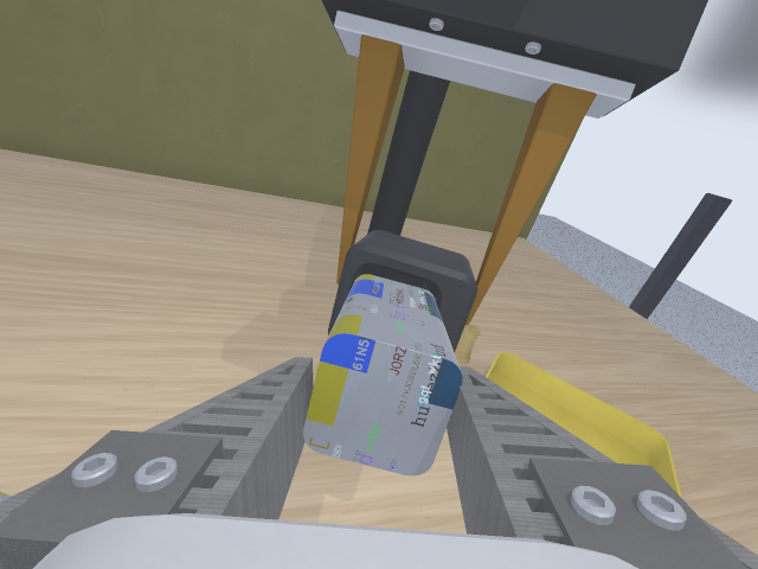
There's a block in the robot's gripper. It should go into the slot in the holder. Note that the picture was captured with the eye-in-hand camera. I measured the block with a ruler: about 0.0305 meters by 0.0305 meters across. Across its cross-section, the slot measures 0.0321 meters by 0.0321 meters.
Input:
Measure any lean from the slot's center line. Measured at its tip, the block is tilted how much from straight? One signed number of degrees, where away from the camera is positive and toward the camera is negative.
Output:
+4.4°
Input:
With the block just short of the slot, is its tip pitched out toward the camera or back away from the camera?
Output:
Back away from the camera
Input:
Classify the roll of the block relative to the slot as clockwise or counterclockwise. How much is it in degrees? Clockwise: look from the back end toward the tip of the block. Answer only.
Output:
counterclockwise, 0.5°
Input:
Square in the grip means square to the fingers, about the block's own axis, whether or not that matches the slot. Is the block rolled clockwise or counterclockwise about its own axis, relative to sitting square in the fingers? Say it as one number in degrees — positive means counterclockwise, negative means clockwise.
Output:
-12.7
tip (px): (386, 320)
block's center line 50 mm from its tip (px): (380, 395)
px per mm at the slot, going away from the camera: 2.3
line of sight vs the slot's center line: 22.8°
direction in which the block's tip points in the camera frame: [0.05, -0.25, 0.97]
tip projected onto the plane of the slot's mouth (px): (390, 311)
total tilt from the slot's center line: 7.3°
